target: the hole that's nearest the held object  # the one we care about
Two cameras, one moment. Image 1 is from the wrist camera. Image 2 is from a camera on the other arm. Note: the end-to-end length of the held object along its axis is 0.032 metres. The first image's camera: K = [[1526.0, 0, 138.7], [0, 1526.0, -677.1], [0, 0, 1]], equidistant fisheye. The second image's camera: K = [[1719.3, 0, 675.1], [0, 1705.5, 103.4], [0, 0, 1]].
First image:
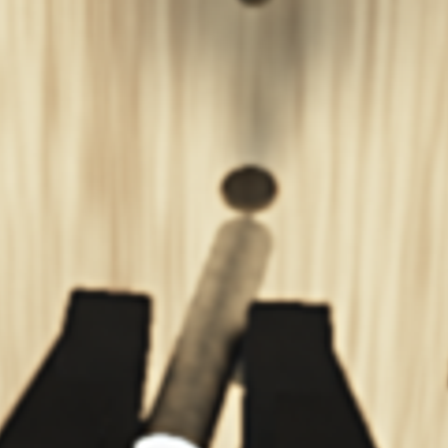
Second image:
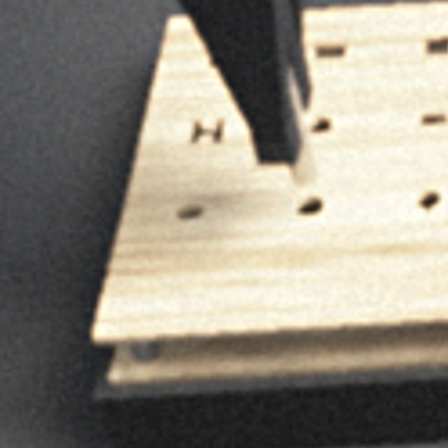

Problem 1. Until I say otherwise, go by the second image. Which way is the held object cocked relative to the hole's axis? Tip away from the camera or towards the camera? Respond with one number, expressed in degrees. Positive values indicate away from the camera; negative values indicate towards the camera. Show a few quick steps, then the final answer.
If it were straight, the held object would be seen about 46° from end-on
It's seen about 40° from end-on
Its rear end leans 46 - 40 = 6° towards the camera, so its tip points away from the camera
So: 6
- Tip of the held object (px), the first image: [244, 240]
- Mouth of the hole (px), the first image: [249, 190]
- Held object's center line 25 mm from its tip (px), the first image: [187, 407]
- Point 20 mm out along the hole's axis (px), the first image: [238, 310]
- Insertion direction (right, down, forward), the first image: [0.11, 0.03, 0.99]
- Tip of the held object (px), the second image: [305, 175]
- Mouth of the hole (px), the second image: [309, 205]
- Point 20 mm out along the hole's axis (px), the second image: [290, 126]
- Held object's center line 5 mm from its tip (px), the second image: [300, 158]
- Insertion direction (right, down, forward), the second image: [0.02, 0.73, 0.68]
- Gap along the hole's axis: 7.9 mm
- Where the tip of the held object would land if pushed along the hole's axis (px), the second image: [313, 205]
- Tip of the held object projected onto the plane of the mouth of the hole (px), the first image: [248, 195]
